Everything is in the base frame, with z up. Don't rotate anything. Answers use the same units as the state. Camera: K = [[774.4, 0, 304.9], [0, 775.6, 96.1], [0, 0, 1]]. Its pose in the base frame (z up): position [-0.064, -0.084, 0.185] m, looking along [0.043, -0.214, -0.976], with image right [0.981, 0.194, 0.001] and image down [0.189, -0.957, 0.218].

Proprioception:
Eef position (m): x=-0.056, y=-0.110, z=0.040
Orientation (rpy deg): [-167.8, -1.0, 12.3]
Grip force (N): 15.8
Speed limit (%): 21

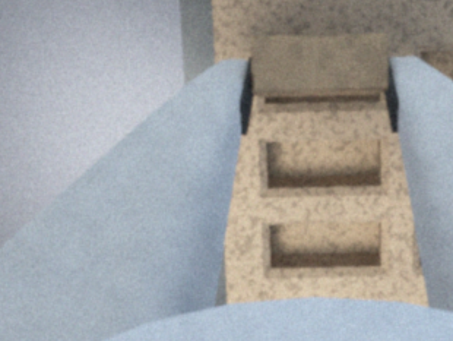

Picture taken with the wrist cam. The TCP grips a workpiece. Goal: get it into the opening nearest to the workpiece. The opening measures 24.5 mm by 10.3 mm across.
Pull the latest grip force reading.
15.8 N

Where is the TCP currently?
x=-0.056, y=-0.110, z=0.040

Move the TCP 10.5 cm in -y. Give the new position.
x=-0.056, y=-0.215, z=0.040
